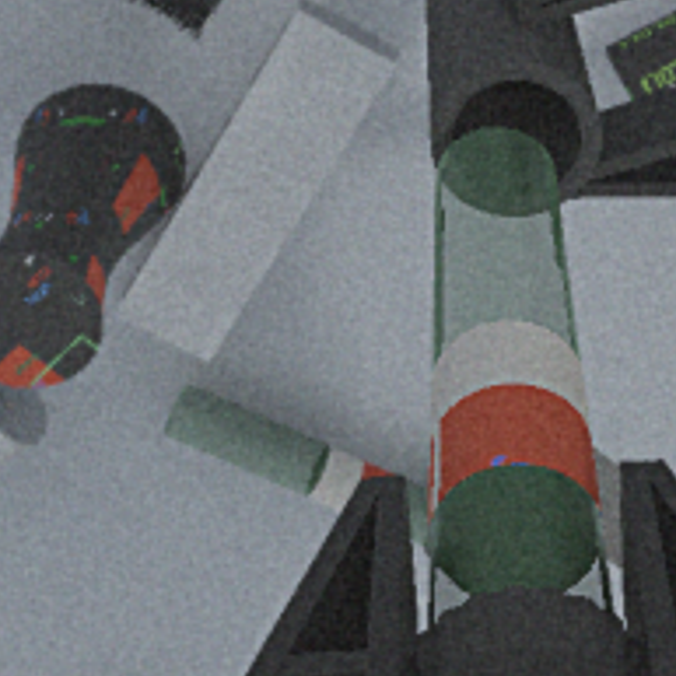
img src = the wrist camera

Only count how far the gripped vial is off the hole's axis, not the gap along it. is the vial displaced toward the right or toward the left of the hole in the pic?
toward the left
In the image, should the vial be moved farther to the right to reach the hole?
Yes
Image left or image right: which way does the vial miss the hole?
Image left
